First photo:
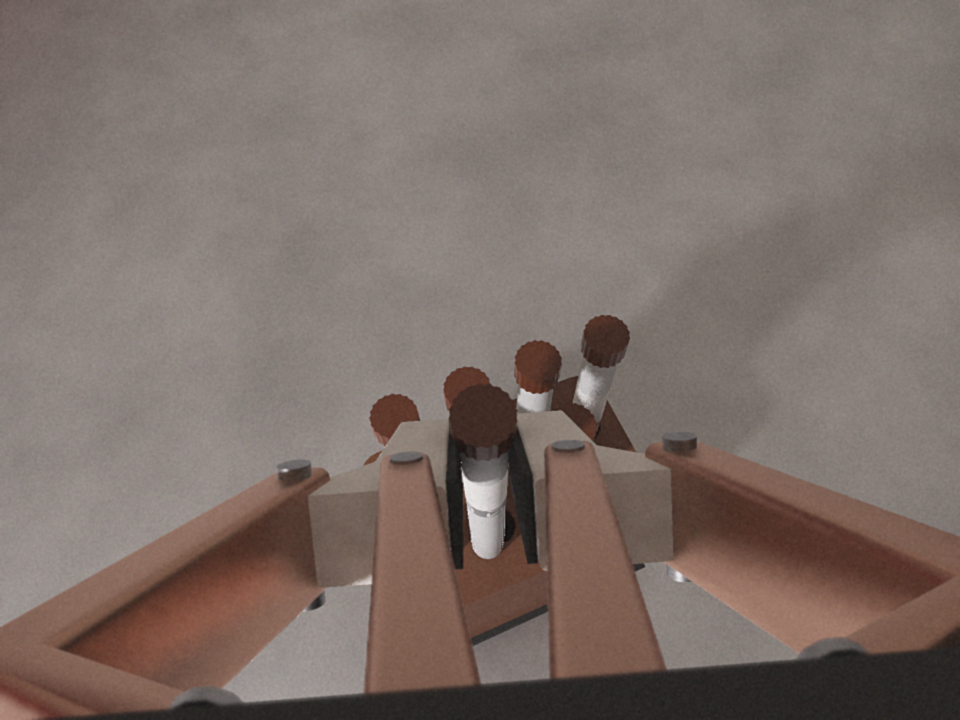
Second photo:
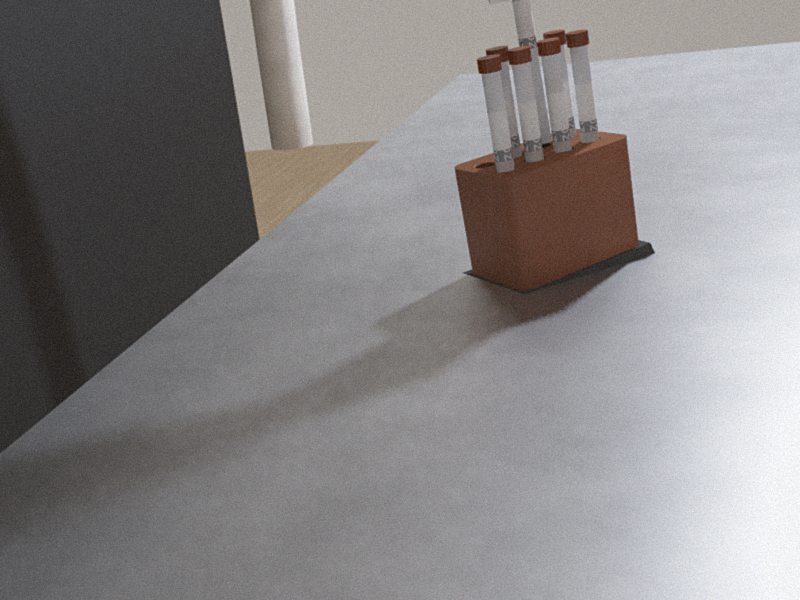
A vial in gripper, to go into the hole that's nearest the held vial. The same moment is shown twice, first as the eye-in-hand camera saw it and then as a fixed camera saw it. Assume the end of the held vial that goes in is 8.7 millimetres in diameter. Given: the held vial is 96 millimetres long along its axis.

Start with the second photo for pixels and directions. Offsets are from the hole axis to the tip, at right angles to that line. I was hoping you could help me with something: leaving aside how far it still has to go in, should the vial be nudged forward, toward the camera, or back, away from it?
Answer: forward

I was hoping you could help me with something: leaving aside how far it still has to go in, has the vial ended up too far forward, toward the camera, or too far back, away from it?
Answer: back

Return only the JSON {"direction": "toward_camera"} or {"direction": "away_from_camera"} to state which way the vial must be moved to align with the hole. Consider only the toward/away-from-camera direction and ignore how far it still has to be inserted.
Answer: {"direction": "toward_camera"}

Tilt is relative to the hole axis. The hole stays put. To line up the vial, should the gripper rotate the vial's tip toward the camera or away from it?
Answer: Rotate the tip 3° away from the camera.

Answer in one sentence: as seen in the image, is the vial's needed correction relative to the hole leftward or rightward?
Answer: Its needed correction is leftward.
